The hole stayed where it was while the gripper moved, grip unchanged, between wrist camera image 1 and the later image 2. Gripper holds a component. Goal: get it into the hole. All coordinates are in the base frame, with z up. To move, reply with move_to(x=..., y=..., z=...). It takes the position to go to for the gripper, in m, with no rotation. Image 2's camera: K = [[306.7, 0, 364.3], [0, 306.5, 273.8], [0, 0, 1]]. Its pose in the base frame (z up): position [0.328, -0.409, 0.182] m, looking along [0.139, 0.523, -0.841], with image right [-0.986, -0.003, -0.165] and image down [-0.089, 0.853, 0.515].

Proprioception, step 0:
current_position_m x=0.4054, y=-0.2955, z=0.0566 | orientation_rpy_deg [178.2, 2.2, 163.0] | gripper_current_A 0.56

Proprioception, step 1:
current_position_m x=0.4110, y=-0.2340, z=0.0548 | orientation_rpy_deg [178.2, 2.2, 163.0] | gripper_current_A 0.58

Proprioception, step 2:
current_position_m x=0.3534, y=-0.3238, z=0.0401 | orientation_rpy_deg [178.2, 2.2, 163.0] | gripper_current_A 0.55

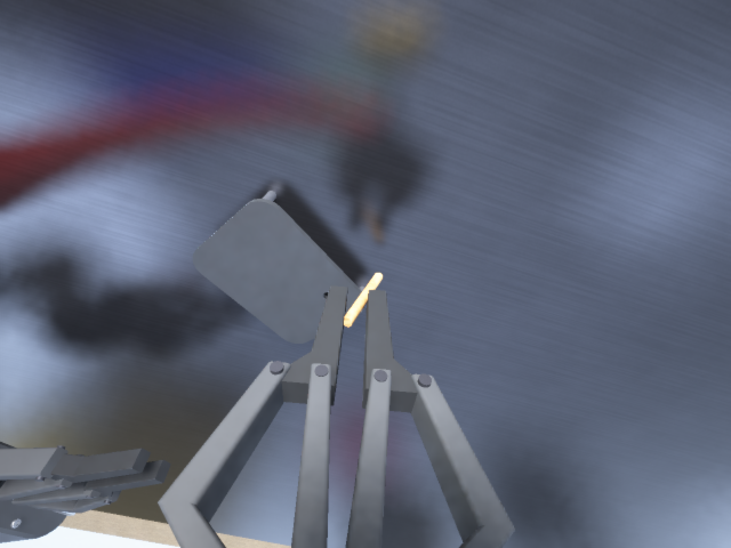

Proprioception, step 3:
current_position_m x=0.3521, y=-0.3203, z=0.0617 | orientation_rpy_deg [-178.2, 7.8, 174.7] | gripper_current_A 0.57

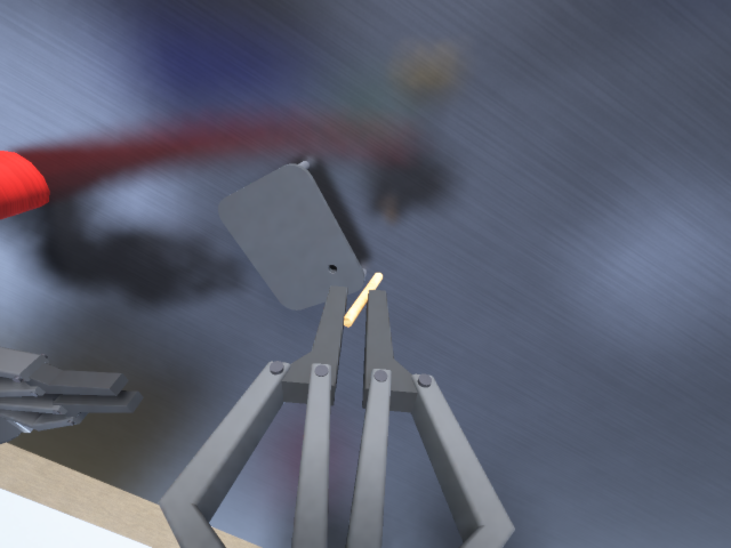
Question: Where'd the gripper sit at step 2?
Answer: x=0.3534, y=-0.3238, z=0.0401
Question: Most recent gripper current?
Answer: 0.57 A
